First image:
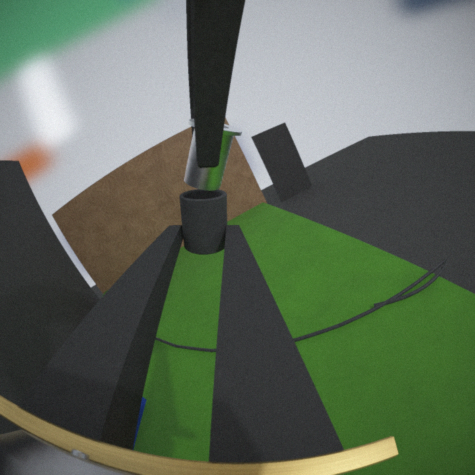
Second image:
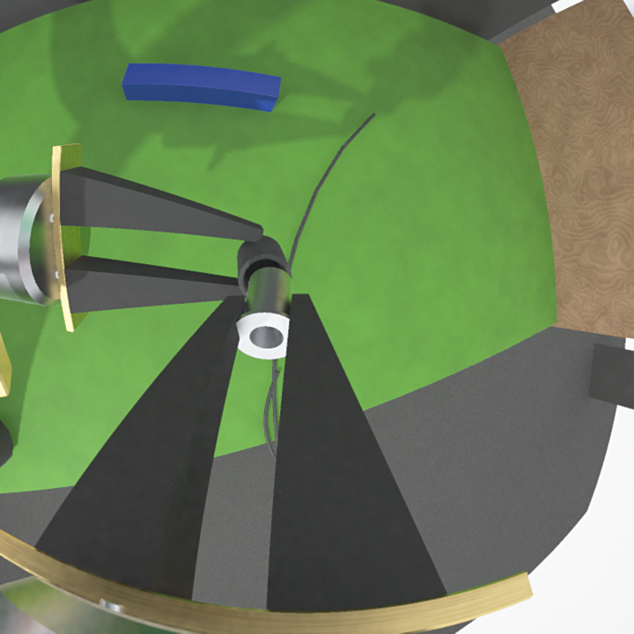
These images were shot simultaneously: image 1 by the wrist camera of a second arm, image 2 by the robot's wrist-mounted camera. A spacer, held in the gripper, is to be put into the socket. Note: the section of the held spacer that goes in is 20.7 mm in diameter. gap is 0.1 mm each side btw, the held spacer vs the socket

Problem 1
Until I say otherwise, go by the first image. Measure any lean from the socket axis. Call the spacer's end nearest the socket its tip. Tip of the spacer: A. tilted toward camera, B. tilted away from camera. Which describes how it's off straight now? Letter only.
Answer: B
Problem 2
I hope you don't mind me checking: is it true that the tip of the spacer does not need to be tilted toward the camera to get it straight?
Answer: No
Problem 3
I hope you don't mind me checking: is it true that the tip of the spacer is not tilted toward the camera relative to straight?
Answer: Yes
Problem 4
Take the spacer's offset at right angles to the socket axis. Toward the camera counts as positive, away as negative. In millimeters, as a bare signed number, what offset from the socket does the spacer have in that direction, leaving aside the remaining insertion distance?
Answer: -2.0
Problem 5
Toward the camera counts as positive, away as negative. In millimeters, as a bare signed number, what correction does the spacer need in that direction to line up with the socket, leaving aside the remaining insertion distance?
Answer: 2.0
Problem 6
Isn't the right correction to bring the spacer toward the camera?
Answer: Yes
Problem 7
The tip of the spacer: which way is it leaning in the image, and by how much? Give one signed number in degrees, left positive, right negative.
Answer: 14°
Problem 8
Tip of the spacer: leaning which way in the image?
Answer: Left
